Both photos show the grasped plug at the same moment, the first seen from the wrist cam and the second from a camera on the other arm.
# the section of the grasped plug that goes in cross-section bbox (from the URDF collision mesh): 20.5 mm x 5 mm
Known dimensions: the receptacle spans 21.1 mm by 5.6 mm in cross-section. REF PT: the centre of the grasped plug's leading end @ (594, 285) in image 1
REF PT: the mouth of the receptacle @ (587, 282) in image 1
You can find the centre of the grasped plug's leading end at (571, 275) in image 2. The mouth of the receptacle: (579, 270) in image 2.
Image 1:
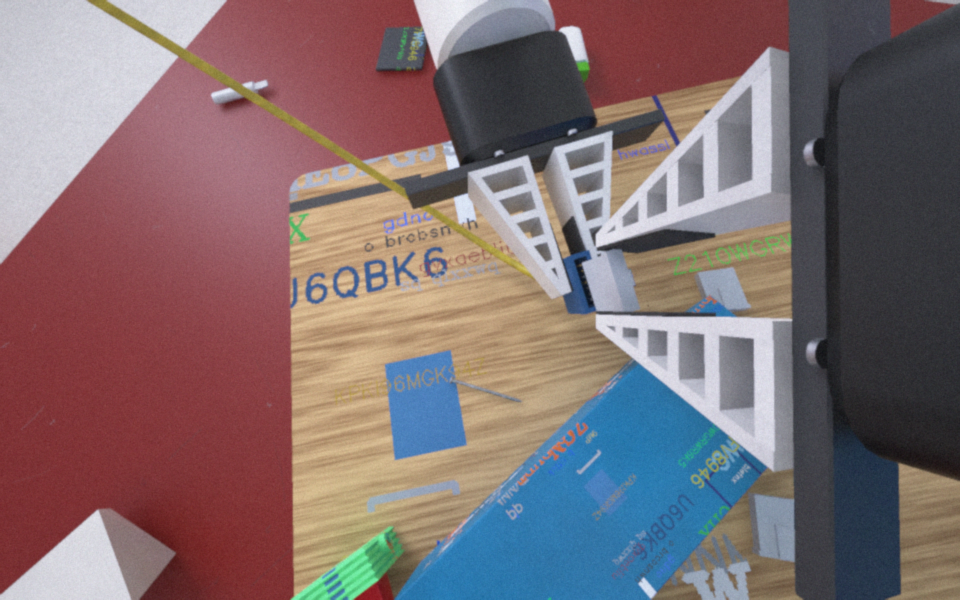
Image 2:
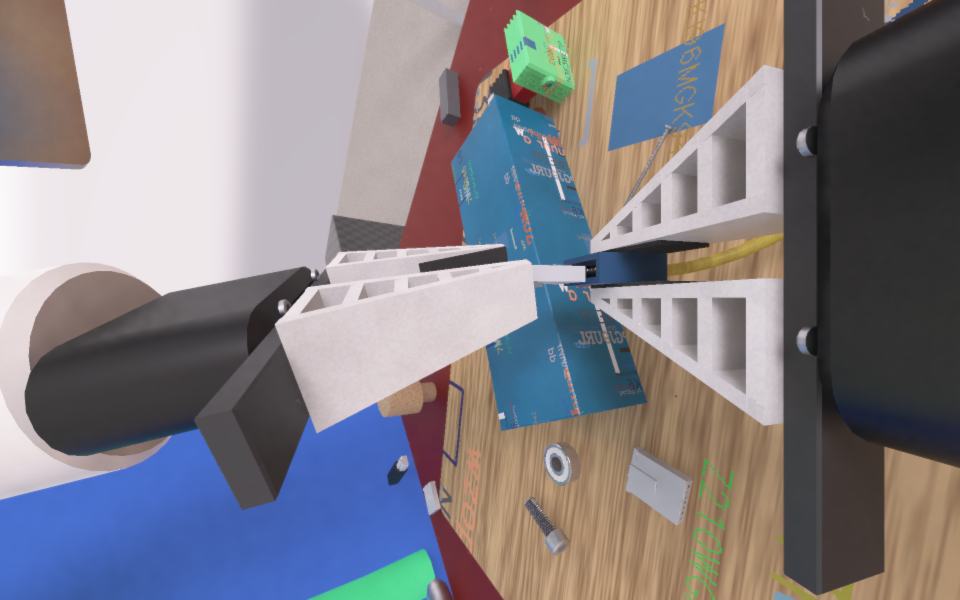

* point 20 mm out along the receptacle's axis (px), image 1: (607, 277)
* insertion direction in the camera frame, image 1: [-0.06, 0.02, 1.00]
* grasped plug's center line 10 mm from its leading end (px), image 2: (543, 275)
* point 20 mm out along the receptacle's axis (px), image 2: (523, 269)
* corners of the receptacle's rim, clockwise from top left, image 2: (566, 265), (596, 258), (596, 276), (566, 280)
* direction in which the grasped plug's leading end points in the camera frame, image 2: [0.98, 0.00, 0.21]
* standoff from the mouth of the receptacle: 2.2 mm
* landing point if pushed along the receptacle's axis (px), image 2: (576, 276)
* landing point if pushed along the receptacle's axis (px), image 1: (592, 285)
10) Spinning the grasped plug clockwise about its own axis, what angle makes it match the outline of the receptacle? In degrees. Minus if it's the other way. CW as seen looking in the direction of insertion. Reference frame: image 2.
0
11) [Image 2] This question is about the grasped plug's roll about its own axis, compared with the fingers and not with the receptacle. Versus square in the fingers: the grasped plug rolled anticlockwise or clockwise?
anticlockwise
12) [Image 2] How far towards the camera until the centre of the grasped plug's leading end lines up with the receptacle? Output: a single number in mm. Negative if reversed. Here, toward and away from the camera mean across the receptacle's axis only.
1.9
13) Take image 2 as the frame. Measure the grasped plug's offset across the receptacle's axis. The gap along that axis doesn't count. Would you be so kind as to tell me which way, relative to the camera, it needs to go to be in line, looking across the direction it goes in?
Toward the camera
